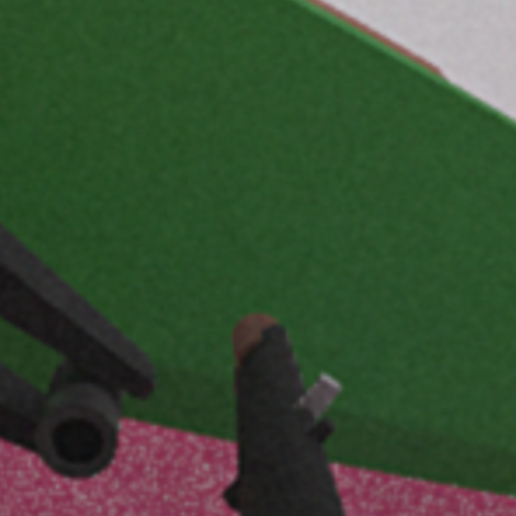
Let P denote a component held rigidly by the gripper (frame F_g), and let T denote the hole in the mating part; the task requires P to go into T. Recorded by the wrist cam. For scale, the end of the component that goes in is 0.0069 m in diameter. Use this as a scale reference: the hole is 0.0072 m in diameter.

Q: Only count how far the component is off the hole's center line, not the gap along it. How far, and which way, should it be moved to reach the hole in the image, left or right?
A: 25 mm left

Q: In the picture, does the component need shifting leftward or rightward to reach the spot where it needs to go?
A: It needs shifting leftward.

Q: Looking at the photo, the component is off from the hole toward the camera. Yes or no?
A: Yes

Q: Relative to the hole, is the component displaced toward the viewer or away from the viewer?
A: Toward the viewer

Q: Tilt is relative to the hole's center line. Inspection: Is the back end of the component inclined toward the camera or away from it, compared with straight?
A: The back end is inclined 5.9° away from the camera.

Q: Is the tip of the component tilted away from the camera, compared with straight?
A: No
